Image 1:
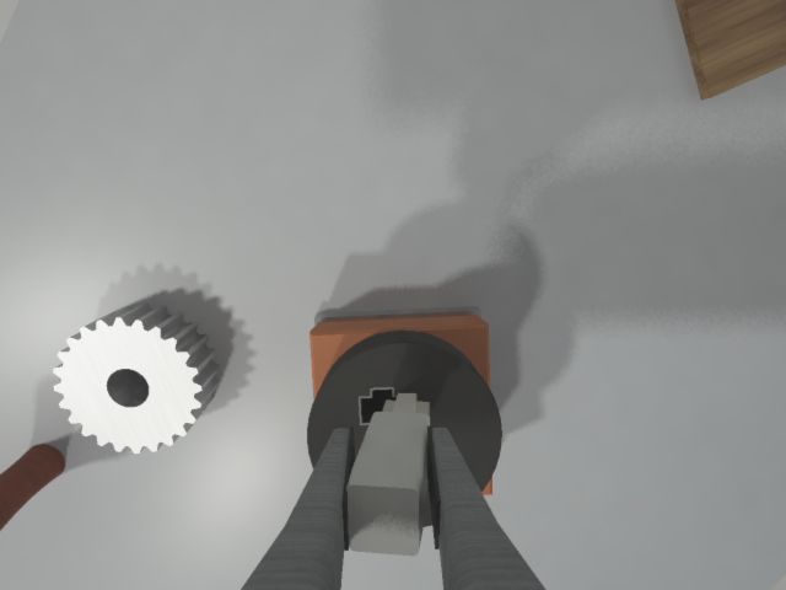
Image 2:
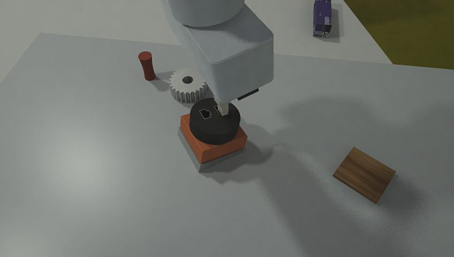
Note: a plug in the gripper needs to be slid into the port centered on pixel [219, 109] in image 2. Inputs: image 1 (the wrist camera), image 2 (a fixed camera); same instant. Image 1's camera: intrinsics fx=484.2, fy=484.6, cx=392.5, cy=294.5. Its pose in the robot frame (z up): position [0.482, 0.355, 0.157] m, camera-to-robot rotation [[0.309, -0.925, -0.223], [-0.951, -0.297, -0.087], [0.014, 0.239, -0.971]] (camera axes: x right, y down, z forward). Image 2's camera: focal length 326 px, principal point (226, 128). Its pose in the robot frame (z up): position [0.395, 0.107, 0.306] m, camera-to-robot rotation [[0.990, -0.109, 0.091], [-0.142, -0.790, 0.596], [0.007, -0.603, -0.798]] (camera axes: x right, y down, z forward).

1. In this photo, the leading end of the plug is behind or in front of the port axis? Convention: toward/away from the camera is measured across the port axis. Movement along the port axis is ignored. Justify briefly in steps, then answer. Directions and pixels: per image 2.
Image 2: leading end at (222, 111), port at (219, 109)
Image 1: leading end at (407, 412), port at (383, 409)
Let g be the gap along the axis, d the offset away from image 2's camera, and s the offset to the right in image 2
s ≈ 3.8 mm
In image 2 it looks -2.1 mm out along the axis: 0.7 g + 0.71 d - 0.01 s = -2.1
In image 1 it looks 6.7 mm across the axis (right is positive): -0.86 d + 0.5 s = 6.7
Solving: g = 2.7 mm, d = -5.6 mm
Answer: In front

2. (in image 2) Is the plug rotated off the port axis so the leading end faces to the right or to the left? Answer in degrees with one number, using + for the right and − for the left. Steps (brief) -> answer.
Leading end at (222, 111)
10 mm back along its center line: (222, 104)
If it were straight, that would be at (224, 105)
The difference has a component of 1.4 px to the left
At about 0.95 px/mm, that's 1.4 / 0.95 = 1.5 mm
Its rear end leans asin(1.5 / 10) = 9° that way, so its leading end points to the right
Answer: 9
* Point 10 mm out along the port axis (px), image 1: (382, 423)
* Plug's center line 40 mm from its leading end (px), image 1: (387, 502)
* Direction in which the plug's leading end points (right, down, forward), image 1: [0.13, -0.19, 0.97]
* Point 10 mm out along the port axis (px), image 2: (220, 102)
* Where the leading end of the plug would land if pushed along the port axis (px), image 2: (222, 113)
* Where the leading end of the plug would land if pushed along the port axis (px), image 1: (407, 408)

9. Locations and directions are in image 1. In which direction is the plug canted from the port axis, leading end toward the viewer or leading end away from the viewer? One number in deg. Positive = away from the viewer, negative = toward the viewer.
-5

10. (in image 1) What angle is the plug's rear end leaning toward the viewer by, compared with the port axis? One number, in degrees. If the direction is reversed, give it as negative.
-5
